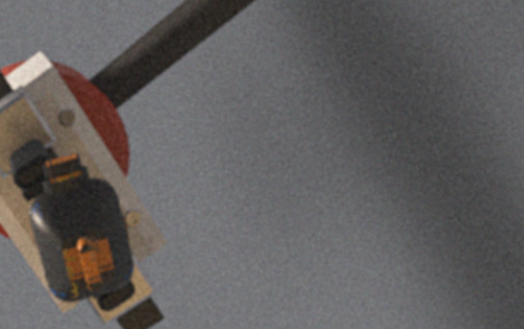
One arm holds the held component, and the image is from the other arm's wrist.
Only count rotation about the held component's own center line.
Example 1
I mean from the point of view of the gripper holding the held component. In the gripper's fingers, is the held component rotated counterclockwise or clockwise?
Counterclockwise
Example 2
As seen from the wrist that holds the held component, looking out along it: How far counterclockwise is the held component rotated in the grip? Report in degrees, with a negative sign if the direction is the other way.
18.7
